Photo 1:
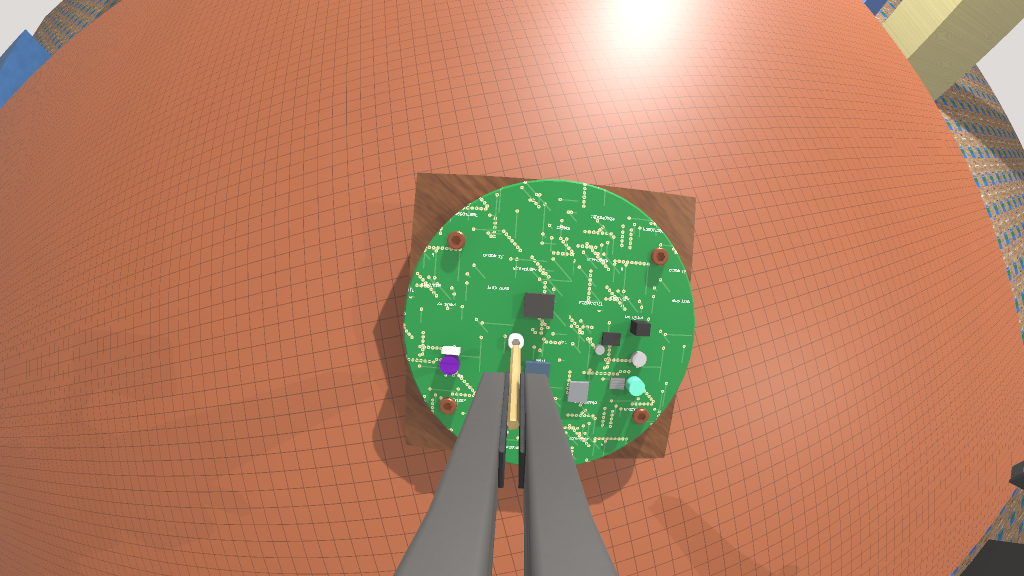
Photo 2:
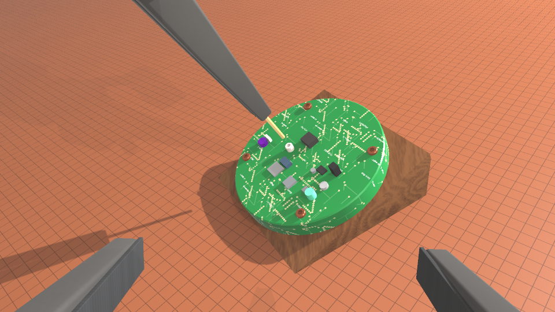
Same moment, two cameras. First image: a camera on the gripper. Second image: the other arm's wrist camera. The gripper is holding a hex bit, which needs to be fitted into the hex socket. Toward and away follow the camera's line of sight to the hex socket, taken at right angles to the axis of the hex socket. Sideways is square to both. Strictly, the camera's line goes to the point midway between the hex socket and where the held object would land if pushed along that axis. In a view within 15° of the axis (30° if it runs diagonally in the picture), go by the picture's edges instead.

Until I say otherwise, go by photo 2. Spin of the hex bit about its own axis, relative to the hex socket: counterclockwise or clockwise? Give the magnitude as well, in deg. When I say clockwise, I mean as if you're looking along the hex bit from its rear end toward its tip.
Can't tell exactly from this view: somewhere between 15° clockwise and 14° counterclockwise. A closer look or another angle would help.
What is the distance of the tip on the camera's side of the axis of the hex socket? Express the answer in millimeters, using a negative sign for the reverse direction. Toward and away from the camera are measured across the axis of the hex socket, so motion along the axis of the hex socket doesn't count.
0.0
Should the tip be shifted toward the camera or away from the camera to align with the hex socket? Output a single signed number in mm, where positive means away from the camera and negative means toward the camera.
0.0
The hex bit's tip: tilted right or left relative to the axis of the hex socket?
right
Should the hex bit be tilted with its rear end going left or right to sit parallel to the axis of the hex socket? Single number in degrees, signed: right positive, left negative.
7
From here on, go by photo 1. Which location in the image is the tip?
(515, 348)
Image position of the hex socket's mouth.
(515, 342)
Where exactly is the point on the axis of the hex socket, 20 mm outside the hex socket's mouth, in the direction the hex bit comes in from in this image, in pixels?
(515, 355)
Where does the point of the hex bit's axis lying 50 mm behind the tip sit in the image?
(513, 422)
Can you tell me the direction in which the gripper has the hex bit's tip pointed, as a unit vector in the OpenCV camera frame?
[0.01, -0.20, 0.98]
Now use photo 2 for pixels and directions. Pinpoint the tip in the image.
(283, 137)
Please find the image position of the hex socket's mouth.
(288, 145)
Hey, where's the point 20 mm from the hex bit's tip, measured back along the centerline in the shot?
(269, 121)
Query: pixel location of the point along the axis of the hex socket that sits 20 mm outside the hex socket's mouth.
(277, 127)
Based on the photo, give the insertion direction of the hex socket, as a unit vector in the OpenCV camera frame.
[0.39, 0.60, 0.70]
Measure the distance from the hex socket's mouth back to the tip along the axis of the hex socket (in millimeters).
9.3 mm
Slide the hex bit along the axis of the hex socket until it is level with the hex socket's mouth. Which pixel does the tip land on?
(288, 145)
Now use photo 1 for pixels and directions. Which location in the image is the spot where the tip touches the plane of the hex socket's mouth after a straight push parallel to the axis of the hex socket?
(515, 343)
